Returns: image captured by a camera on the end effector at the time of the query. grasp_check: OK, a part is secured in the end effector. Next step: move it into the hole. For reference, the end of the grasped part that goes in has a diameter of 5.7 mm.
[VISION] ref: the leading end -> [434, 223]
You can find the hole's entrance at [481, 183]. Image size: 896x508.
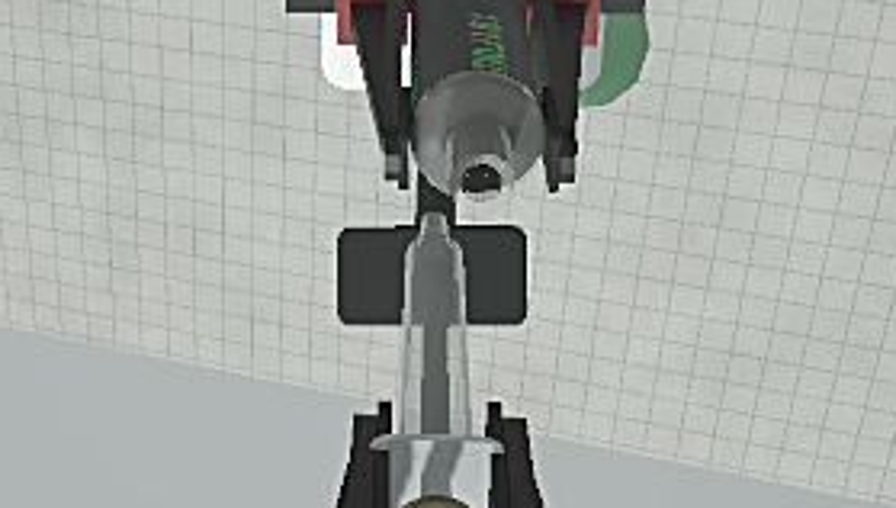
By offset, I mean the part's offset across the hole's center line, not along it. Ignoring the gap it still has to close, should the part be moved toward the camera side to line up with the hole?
Yes

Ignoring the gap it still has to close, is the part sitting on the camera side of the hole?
No

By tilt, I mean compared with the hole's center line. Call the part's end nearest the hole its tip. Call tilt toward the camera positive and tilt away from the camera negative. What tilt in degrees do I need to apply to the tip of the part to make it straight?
+8°

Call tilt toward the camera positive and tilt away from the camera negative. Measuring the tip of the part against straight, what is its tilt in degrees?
-8°
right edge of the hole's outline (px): [502, 182]
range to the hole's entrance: 26.0 cm
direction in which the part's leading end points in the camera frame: [0.07, -0.38, 0.92]
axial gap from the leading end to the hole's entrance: 0.27 cm
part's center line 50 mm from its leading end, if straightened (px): [437, 382]
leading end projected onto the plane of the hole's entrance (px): [433, 216]
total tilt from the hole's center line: 8°
